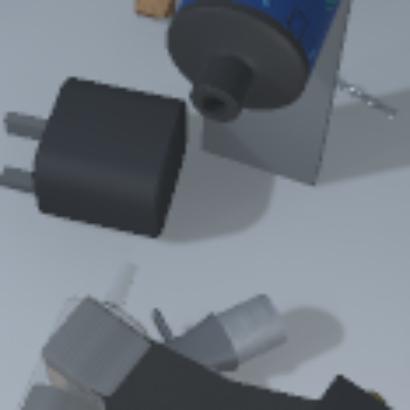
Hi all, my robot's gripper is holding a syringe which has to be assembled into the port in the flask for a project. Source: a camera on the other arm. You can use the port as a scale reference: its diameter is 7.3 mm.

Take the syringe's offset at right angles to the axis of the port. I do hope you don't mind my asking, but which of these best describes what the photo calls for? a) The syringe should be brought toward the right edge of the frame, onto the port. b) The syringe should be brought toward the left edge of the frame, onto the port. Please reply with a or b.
a
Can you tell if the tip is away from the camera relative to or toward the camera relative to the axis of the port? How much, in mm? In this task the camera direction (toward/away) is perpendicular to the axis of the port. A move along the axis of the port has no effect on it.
Toward, 5.4 mm
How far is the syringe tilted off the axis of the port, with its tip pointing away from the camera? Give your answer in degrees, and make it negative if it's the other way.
-6.6
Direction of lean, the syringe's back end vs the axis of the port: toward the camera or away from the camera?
Away
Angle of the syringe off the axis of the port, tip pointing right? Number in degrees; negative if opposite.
-1.9
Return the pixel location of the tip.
[130, 264]
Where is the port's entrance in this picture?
[214, 105]
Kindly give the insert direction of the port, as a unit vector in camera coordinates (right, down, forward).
[0.36, -0.73, 0.57]
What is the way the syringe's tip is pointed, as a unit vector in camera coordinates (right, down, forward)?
[0.36, -0.80, 0.47]
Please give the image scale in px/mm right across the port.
3.9
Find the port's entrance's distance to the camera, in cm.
28.5 cm
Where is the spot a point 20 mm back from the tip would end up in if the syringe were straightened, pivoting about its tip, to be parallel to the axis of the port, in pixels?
[94, 339]
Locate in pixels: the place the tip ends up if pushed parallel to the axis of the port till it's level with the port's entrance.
[213, 91]
